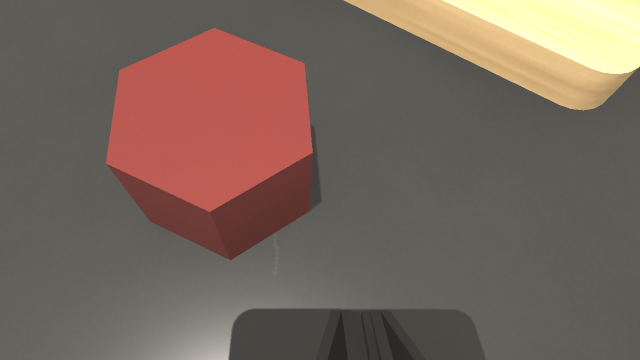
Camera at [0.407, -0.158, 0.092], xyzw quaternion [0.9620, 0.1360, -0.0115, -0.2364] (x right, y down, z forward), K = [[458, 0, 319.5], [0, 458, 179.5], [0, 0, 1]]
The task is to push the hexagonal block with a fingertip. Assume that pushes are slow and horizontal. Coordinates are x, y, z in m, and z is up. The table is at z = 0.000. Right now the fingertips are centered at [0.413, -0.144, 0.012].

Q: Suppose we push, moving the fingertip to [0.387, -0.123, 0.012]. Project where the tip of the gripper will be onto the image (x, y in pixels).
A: [251, 189]

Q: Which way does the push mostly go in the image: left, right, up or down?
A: up

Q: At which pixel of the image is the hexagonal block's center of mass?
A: [222, 146]

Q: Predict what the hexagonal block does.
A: It slides along with almost no turn.
